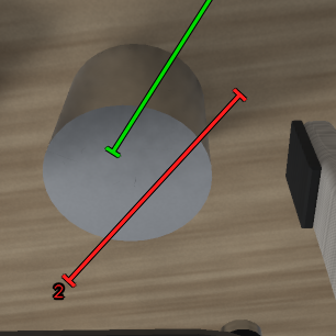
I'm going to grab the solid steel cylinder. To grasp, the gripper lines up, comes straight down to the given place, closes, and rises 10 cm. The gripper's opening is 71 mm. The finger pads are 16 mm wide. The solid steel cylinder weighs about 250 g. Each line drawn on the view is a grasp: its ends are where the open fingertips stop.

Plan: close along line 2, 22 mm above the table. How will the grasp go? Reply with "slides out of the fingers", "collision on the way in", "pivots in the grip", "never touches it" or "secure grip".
secure grip
